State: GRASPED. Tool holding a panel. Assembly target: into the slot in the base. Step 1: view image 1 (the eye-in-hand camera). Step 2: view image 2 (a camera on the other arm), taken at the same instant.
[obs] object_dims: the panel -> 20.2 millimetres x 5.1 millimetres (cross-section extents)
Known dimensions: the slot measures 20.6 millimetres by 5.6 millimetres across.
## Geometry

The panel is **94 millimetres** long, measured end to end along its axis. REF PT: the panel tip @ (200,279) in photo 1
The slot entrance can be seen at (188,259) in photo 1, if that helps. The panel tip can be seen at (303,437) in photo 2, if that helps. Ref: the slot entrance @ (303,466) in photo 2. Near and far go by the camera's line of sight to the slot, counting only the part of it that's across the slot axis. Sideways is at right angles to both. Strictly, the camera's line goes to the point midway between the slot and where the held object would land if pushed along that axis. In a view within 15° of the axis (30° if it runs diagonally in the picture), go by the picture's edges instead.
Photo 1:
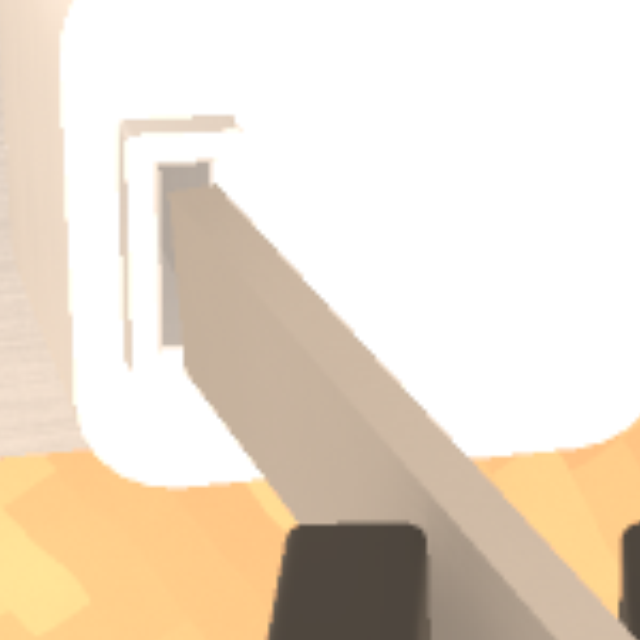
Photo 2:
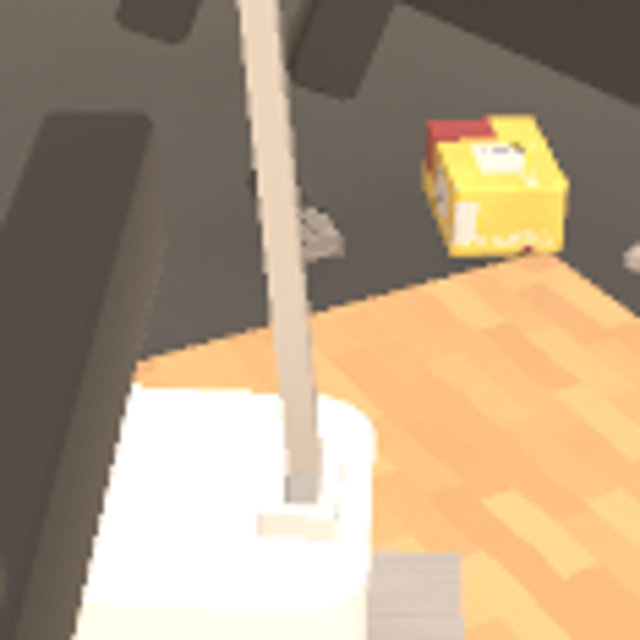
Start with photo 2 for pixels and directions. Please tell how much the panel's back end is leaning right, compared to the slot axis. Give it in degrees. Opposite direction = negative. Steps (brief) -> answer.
Tip at (303,437)
50 mm back along its center line: (275,167)
If it were straight, that would be at (309,169)
The difference has a component of 33.4 px left
At about 6.5 px/mm, that's 33.4 / 6.5 = 5.1 mm
Its back end leans asin(5.1 / 50) = 6° that way, so its tip points right
Answer: -6
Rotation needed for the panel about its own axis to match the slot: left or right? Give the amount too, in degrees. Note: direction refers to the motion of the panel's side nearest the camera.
Left, 4 degrees
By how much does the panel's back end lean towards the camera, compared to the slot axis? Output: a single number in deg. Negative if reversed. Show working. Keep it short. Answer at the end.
If it were straight, the panel would be seen about 55° from end-on
It's seen about 56° from end-on
Its back end leans 56 - 55 = 1° farther from the camera, so its tip points closer to the camera
Answer: -1
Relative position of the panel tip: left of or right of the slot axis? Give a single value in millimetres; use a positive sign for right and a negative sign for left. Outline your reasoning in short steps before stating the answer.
Tip at (303,437), slot at (303,466)
Gap along the axis ≈ 5.9 mm
Pushed straight in, it lands at (302,466)
Its miss has a component of 0.1 px left
Scale that way ≈ 5.93 px/mm
Offset = 0.1 / 5.93 = 0.0 mm
Answer: 0.0
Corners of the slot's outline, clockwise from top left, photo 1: (160,167), (212,164), (214,347), (164,351)
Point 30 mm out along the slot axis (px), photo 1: (253,375)
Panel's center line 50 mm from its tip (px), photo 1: (379,496)
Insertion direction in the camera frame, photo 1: [-0.31, -0.52, 0.80]
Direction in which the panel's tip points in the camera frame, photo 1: [-0.40, -0.52, 0.76]
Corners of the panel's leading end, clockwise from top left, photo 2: (287,406), (317,404), (319,470), (288,473)
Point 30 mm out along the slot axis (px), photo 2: (306,313)
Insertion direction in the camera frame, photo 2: [-0.05, 0.88, 0.48]
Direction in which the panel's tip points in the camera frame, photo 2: [0.06, 0.88, 0.47]
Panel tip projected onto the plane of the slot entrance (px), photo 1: (188,258)
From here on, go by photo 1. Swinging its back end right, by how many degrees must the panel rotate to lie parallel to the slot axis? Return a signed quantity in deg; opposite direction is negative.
-5
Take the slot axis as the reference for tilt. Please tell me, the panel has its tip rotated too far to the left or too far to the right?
Too far to the left.
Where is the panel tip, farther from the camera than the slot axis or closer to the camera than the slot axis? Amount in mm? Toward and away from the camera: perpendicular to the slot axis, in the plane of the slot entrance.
Closer, 0.1 mm
